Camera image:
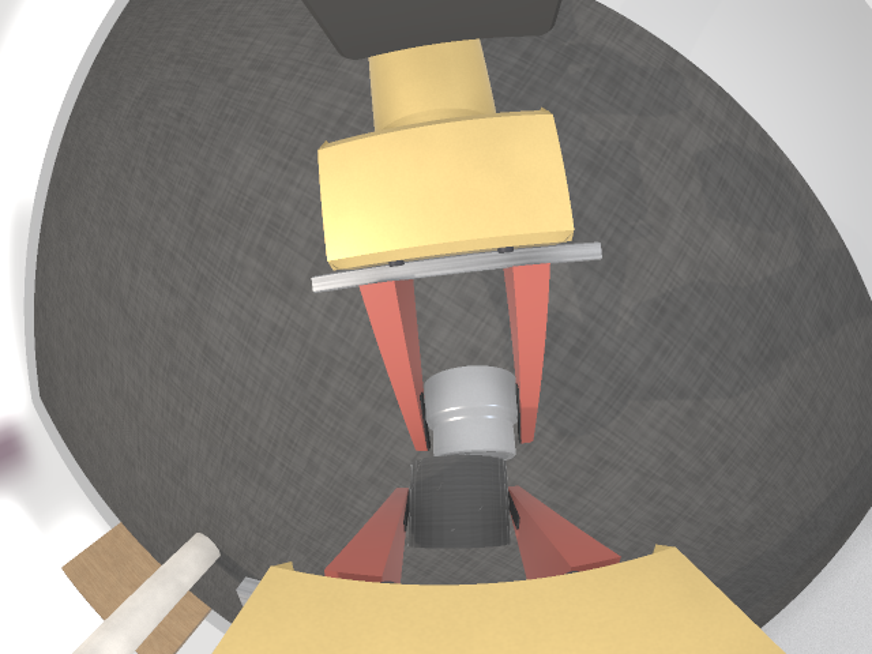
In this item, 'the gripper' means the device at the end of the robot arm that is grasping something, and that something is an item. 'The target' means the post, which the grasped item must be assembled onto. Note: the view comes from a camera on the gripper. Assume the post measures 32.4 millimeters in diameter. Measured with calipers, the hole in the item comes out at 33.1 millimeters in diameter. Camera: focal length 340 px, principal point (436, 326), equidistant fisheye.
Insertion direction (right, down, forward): [-0.02, -0.84, 0.54]

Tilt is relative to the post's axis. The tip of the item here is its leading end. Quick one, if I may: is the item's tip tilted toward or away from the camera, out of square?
Away

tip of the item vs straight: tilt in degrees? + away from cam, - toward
+2°
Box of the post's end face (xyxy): [435, 451, 514, 465]
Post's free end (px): (475, 459)

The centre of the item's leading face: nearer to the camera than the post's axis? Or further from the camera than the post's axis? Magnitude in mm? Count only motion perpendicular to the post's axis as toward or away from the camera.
Unclear from this view: somewhere between 7.0 mm nearer and 6.0 mm further. A closer look or another angle would help.
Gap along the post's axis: 2.3 mm

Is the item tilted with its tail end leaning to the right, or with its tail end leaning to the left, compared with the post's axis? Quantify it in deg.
Left, 1°
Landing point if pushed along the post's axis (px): (458, 459)
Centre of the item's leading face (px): (458, 465)
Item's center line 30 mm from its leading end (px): (459, 541)
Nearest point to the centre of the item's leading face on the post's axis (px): (475, 465)

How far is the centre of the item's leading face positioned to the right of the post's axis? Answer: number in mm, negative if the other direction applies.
-6.5

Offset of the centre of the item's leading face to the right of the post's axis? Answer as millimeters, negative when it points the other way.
-6.5
